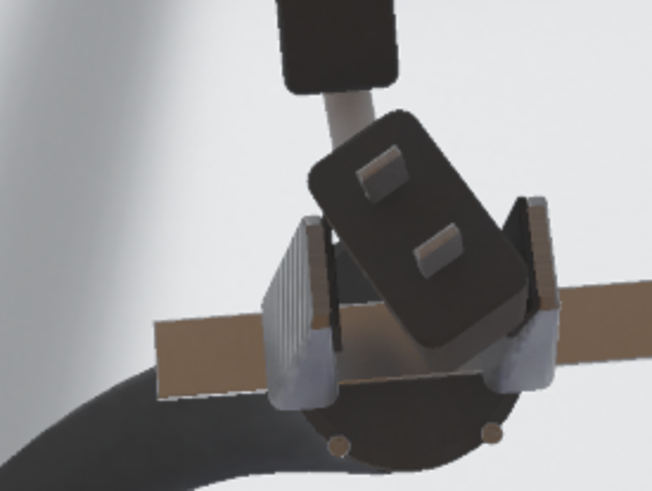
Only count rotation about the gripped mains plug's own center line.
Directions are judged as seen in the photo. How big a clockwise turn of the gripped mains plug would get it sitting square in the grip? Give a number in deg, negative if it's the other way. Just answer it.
+30

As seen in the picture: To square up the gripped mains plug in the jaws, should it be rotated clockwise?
yes

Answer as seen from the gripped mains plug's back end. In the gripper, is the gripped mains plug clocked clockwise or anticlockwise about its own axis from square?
clockwise

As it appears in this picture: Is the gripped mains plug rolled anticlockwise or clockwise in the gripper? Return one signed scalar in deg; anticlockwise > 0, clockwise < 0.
+30
